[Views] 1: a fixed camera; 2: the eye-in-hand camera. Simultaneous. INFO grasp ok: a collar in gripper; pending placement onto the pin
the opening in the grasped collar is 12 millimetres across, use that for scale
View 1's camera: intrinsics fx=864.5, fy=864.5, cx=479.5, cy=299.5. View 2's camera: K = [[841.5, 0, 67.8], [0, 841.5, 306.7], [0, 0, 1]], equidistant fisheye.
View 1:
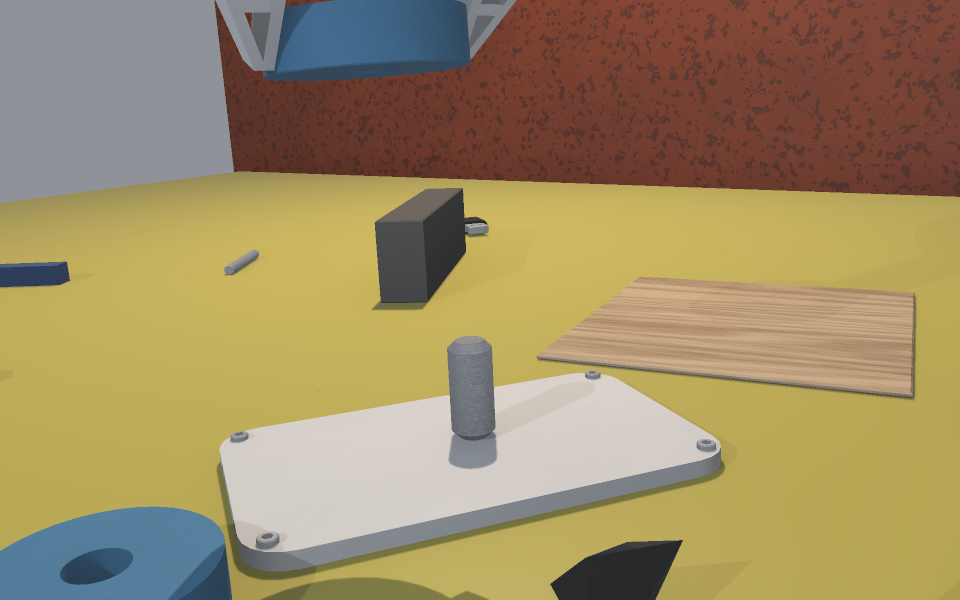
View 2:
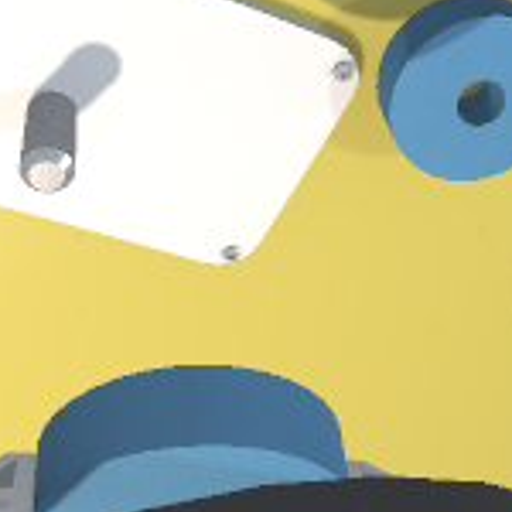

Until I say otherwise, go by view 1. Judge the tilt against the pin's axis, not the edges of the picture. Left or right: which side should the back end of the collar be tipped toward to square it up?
Right
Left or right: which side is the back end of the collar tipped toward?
Left
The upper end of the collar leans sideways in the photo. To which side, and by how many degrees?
Left, 2°
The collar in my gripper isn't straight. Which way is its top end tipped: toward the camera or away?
Away from the camera.
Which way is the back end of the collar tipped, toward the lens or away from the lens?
Away from the lens
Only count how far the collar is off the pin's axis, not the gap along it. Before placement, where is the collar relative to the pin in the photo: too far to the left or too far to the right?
It's too far to the left.
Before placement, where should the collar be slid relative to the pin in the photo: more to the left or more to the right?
It should be slid more to the right.
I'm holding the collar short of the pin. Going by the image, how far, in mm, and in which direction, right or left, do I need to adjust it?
19.1 mm, right
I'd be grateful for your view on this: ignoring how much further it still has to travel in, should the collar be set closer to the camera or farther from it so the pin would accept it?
farther
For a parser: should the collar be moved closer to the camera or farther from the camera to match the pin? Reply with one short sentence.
It should be moved farther from the camera.
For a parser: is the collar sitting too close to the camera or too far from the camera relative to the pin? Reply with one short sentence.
It is too close to the camera.
